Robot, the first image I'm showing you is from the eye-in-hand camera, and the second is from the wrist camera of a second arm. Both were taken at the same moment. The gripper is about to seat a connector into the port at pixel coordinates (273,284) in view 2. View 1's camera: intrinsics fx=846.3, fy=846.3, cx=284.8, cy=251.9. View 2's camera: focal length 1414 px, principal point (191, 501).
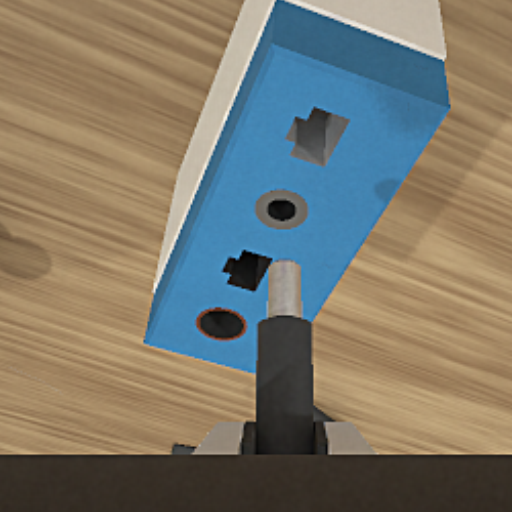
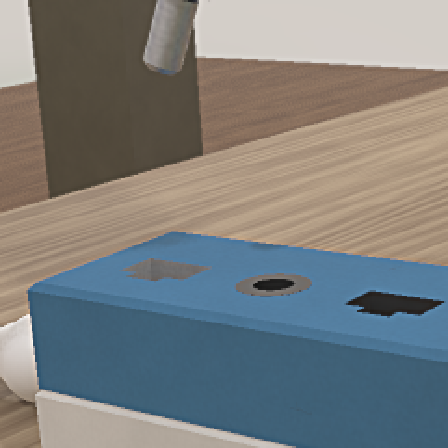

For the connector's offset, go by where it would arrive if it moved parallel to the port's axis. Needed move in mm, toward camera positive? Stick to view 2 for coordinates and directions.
7 mm

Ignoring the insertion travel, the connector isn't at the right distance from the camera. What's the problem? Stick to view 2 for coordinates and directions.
It's too far from the camera.

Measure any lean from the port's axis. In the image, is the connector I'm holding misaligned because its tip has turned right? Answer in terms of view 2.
No

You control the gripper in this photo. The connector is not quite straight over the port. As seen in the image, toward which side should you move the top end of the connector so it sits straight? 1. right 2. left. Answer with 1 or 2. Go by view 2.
2

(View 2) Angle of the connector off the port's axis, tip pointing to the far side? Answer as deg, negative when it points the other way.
3
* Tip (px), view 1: (284, 263)
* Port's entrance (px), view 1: (281, 210)
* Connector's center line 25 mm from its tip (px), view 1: (284, 411)
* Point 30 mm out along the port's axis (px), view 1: (272, 323)
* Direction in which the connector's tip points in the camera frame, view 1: [0.00, -0.90, 0.43]
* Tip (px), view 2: (160, 70)
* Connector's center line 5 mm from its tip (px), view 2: (169, 34)
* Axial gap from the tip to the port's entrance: 30 mm
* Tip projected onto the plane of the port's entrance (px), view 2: (176, 278)
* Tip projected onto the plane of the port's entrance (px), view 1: (292, 150)

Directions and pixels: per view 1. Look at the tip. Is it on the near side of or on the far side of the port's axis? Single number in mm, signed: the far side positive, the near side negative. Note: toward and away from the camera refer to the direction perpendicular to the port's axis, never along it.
-15
